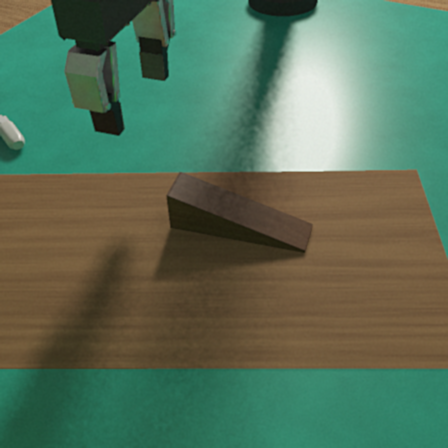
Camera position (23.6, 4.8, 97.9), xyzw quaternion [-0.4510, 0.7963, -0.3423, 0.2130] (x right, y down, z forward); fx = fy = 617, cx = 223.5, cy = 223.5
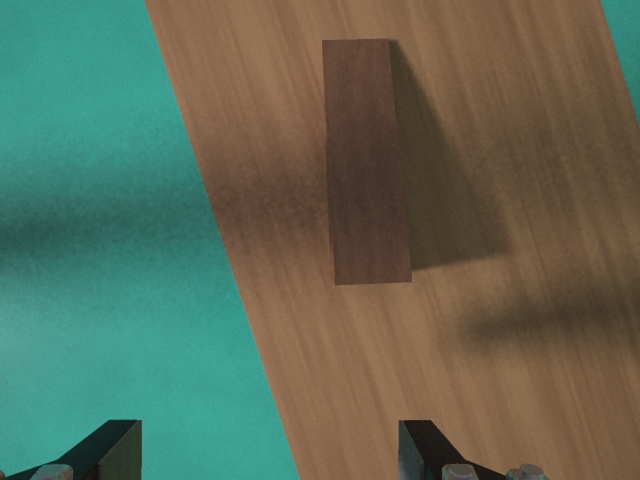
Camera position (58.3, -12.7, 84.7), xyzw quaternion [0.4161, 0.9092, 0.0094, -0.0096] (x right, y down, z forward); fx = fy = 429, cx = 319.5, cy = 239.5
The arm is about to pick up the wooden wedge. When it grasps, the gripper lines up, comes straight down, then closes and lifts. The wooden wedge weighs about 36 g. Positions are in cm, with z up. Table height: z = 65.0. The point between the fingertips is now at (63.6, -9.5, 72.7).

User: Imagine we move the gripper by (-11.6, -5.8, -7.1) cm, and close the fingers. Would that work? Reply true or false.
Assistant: true
